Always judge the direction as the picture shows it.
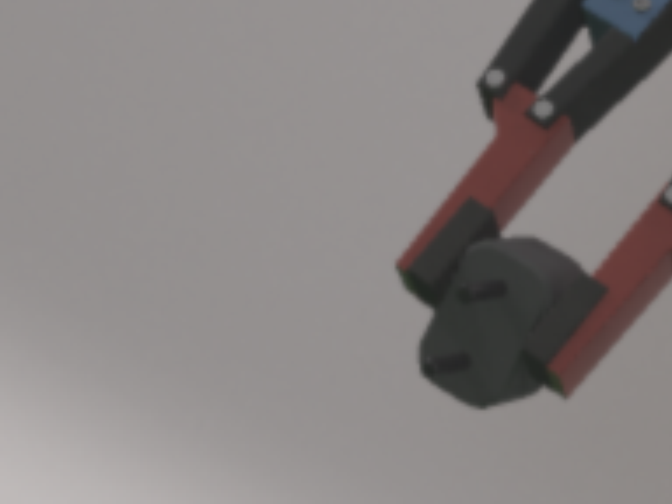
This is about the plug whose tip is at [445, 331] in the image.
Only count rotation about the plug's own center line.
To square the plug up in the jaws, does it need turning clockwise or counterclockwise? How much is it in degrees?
Clockwise, 3°
